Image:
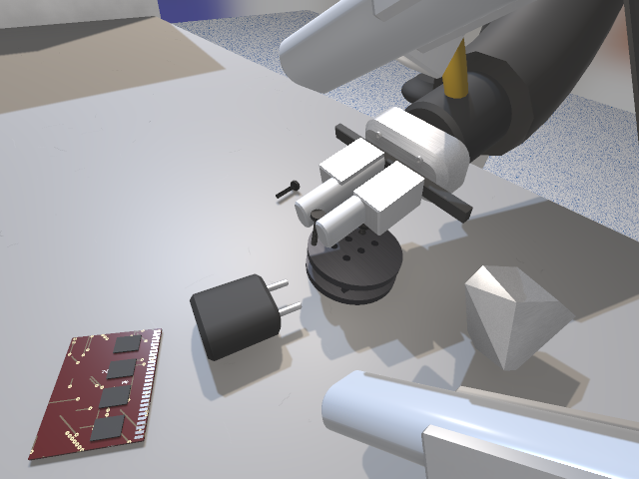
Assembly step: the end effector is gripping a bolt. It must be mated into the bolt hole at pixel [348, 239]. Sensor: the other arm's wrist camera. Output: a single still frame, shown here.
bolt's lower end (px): (313,244)
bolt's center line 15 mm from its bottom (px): (316,226)
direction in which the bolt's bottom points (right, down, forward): [-0.13, 0.73, 0.67]
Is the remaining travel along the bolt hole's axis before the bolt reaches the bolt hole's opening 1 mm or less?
no
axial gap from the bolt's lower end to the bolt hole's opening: 9 mm
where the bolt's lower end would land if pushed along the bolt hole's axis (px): (312,254)
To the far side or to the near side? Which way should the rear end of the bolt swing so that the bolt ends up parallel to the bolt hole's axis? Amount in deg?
2° to the near side
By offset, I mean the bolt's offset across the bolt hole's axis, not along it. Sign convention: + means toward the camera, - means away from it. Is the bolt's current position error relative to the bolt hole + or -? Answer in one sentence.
The error is +.
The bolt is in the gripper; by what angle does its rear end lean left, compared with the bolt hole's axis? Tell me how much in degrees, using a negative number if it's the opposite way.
-2
